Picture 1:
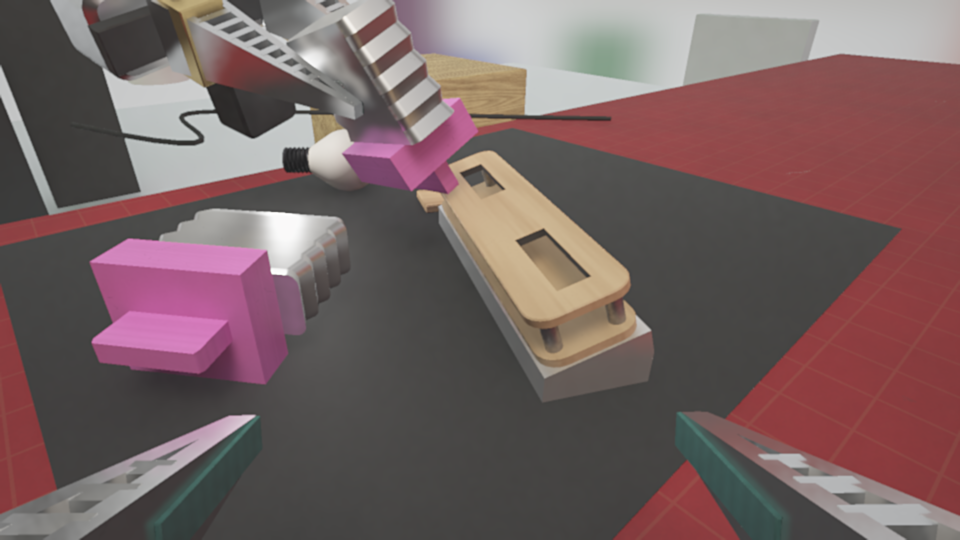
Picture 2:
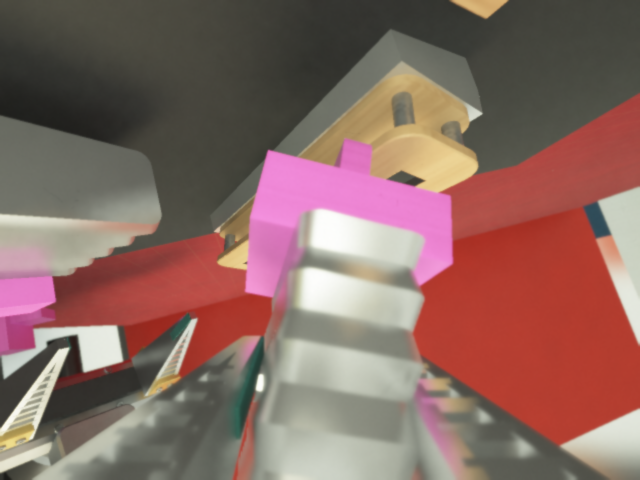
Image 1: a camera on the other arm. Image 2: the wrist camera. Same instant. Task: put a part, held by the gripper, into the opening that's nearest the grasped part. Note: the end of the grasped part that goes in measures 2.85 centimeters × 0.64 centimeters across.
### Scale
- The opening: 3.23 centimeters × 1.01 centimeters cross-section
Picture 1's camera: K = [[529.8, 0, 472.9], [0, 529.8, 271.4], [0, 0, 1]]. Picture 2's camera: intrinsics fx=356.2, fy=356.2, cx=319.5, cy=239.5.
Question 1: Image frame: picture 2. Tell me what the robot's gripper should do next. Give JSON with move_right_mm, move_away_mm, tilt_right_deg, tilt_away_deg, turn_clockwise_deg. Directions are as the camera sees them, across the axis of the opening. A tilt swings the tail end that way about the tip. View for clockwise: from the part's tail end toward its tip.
{"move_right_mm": 7.8, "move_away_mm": 17.3, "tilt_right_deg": 8, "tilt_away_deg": 8, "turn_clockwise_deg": 23}
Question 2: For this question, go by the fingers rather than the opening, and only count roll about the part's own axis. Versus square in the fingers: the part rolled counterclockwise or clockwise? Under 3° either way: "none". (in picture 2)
Clockwise
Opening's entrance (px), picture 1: (481, 180)
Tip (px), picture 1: (435, 186)
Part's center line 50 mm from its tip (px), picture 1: (364, 74)
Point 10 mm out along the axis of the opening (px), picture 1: (473, 157)
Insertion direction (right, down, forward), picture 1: [0.29, 0.79, 0.54]
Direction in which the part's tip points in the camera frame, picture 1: [0.46, 0.71, 0.54]
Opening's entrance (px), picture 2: (372, 198)
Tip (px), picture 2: (342, 176)
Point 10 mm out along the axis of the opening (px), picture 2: (374, 229)
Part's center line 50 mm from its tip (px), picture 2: (312, 386)
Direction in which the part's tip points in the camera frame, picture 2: [0.14, -0.88, 0.45]
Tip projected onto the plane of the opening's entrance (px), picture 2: (341, 170)
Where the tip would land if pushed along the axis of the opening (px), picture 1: (436, 190)
